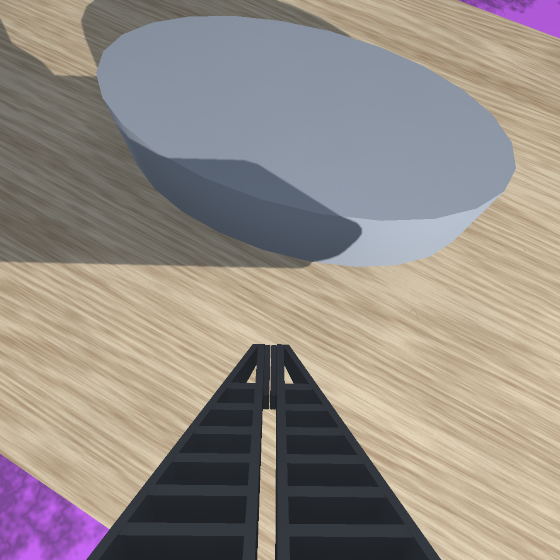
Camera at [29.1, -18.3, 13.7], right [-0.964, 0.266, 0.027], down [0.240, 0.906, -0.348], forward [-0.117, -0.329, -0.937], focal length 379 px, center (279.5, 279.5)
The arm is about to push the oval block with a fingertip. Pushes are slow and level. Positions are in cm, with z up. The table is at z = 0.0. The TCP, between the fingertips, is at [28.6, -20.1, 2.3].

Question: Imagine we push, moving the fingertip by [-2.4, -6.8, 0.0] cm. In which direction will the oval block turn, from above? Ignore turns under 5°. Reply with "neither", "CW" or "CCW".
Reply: neither

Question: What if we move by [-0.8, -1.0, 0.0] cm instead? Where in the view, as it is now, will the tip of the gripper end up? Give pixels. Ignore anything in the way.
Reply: [286, 314]

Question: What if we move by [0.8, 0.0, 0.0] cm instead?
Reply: [243, 359]

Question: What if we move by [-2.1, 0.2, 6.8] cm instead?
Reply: [428, 242]

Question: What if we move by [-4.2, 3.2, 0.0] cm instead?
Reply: [443, 423]
